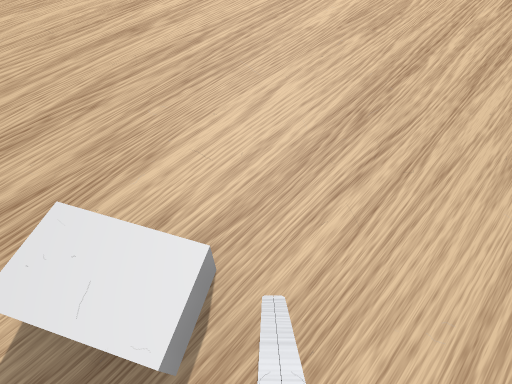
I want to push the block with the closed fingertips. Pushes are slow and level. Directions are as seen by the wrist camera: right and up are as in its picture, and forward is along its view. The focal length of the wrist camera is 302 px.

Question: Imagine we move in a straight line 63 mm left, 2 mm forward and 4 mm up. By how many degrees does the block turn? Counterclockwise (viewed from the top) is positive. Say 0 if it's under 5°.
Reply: 0

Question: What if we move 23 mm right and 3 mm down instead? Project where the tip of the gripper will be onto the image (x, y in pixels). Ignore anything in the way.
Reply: (321, 307)

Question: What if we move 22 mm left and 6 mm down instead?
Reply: (226, 313)

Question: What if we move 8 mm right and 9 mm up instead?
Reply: (289, 282)

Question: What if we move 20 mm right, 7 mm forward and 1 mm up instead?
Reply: (312, 293)
